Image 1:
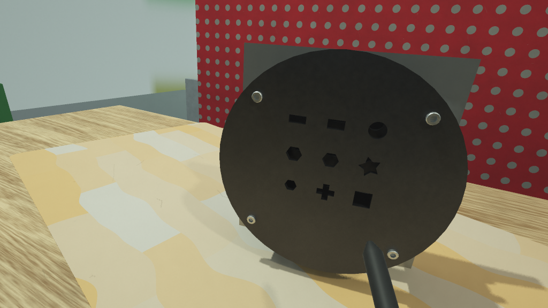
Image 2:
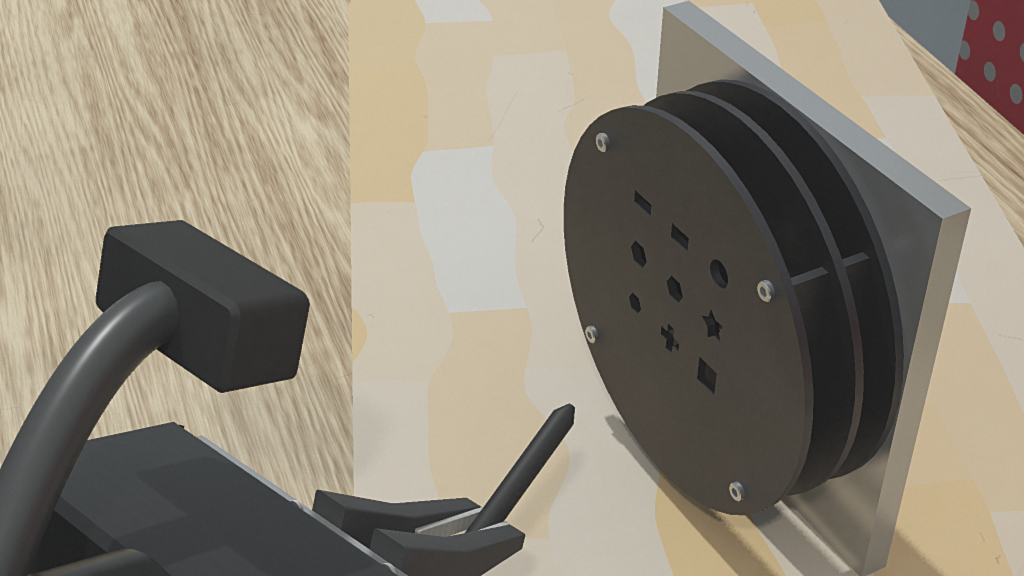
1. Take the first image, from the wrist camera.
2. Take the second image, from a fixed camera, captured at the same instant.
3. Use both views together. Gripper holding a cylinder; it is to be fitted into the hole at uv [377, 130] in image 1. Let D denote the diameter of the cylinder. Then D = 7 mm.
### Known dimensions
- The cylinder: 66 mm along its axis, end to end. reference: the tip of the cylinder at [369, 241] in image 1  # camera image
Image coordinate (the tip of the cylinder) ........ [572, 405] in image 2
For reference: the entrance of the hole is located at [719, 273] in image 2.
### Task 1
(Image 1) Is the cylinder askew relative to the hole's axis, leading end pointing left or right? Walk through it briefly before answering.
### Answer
Leading end at [369, 241]
10 mm back along its center line: [377, 270]
If it were straight, that would be at [370, 261]
The difference has a component of 5.0 px right
At about 3.2 px/mm, that's 5.0 / 3.2 = 1.6 mm
Its tail end leans asin(1.6 / 10) = 9° that way, so its leading end points left
Answer: Left
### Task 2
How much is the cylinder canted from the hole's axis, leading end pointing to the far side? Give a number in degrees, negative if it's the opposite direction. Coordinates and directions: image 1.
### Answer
-33
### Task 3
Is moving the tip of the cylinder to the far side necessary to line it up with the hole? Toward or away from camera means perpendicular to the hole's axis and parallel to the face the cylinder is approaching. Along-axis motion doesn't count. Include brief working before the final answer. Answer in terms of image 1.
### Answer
Image 1: leading end at [369, 241], hole at [377, 130]
Image 2: leading end at [572, 405], hole at [719, 273]
Let g be the gap along the axis, d the offset away from image 1's camera, and s the offset to the right in image 1
s ≈ -8.3 mm
In image 1 it looks 38.4 mm out along the axis: 0.26 g + 0.96 d + 0.11 s = 38.4
In image 2 it looks 51.3 mm out along the axis: 0.86 g + 0.23 d - 0.45 s = 51.3
Solving: g = 47.8 mm, d = 28.0 mm
Answer: No
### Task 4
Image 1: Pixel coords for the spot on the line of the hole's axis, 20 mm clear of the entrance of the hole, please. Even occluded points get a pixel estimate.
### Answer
[380, 142]
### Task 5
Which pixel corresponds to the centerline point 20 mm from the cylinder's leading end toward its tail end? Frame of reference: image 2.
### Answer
[531, 462]
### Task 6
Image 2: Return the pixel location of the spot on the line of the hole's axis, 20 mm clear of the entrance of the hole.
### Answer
[660, 294]
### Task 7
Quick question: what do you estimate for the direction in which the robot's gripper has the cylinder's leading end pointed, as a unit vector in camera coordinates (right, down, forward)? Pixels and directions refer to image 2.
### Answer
[0.58, -0.77, 0.25]
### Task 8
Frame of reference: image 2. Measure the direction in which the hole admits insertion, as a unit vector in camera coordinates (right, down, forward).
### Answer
[0.87, -0.29, 0.39]
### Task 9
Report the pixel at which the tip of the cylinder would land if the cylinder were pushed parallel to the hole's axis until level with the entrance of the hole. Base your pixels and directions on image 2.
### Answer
[710, 353]
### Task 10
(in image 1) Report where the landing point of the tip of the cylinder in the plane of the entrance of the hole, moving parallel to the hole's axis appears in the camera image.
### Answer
[366, 184]
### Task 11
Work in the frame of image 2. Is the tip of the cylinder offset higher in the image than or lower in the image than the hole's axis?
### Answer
Lower
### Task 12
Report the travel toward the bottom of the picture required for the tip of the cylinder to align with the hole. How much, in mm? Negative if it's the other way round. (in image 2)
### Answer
-20.8
